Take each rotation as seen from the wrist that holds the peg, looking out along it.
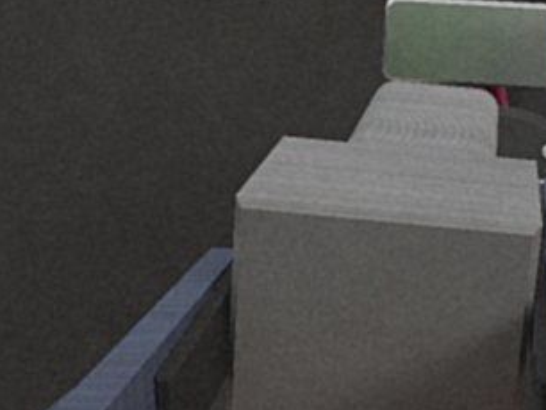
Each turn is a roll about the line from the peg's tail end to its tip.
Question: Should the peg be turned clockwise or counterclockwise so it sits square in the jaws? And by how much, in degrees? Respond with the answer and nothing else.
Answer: 5° counterclockwise
